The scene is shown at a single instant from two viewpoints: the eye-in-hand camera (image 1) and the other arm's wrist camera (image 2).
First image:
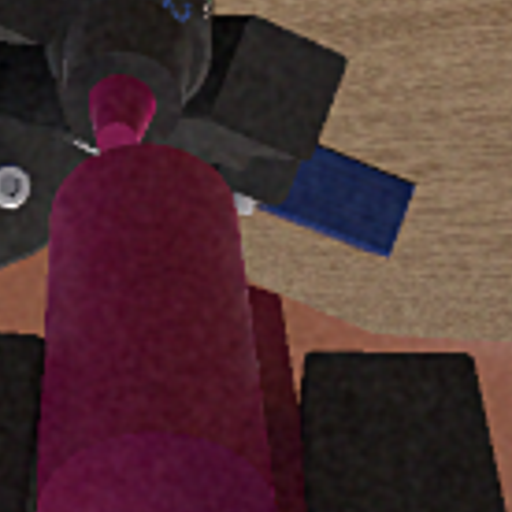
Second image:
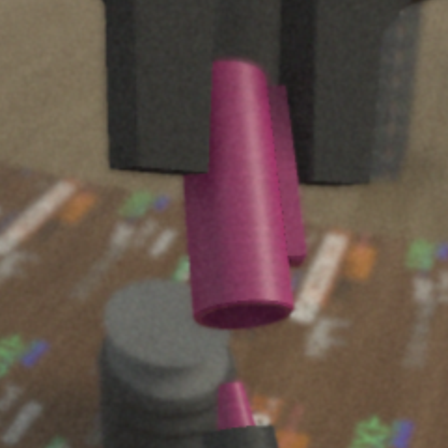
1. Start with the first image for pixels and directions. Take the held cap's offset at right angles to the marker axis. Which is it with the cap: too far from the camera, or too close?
Too far from the camera, 2 mm.
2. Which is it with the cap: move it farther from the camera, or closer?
Move it closer to the camera, 2 mm.
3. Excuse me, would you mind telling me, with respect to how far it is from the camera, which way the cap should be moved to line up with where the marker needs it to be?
Nearer the camera
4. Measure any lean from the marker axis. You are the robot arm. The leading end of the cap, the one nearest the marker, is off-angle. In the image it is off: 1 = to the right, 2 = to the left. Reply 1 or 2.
2
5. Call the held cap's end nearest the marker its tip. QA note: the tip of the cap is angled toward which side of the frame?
Left
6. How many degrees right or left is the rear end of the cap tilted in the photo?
3° right.
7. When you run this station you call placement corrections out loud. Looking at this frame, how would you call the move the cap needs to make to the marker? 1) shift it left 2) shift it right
1
